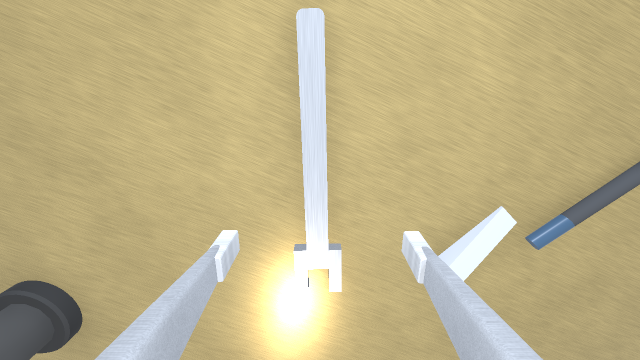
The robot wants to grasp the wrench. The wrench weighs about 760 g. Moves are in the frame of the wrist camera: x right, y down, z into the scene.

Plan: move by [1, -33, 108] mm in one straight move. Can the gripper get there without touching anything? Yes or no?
Yes

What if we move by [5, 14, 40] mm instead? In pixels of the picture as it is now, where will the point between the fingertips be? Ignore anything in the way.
[328, 247]

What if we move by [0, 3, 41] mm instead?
[320, 230]

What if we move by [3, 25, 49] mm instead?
[324, 261]

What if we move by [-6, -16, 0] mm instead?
[308, 210]

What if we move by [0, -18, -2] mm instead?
[320, 205]

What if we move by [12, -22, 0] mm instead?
[344, 197]

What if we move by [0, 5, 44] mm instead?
[320, 233]

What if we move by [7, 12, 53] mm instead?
[330, 240]
